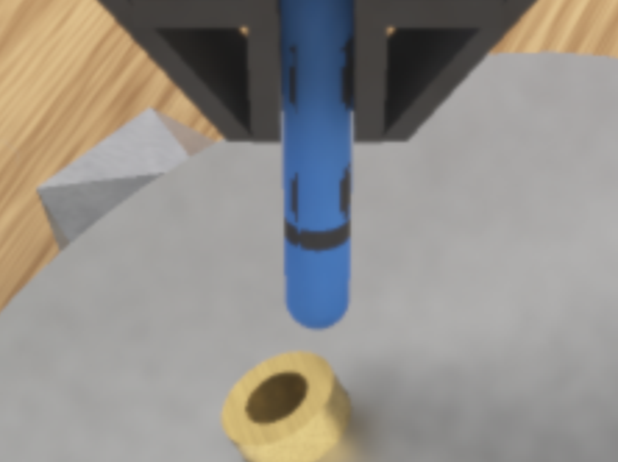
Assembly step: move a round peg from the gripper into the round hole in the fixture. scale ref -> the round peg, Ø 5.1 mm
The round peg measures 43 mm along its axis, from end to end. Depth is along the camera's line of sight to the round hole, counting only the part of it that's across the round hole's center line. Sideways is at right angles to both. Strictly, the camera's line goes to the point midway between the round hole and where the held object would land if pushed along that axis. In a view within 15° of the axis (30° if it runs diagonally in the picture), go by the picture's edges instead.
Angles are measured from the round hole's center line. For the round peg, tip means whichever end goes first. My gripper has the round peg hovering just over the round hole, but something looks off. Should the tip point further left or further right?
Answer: Further right.
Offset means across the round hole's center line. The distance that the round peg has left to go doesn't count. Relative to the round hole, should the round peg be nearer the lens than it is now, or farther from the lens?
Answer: Nearer
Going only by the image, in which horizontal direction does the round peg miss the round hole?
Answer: Rightward
